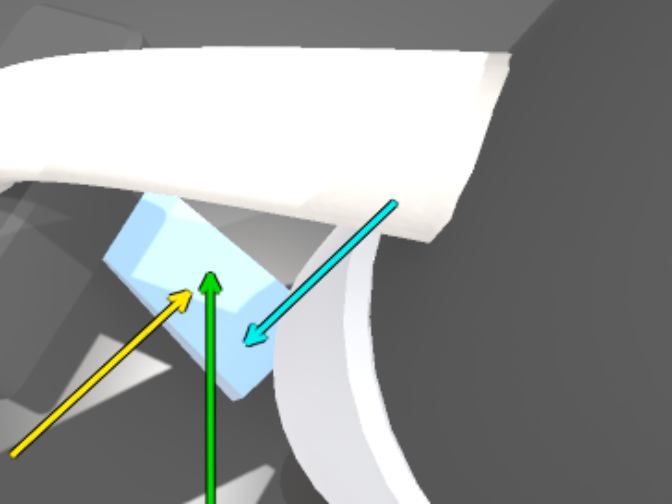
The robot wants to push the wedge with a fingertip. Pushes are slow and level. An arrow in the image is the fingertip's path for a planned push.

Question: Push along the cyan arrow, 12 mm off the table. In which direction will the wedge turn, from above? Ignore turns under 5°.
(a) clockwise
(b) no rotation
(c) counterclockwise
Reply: a
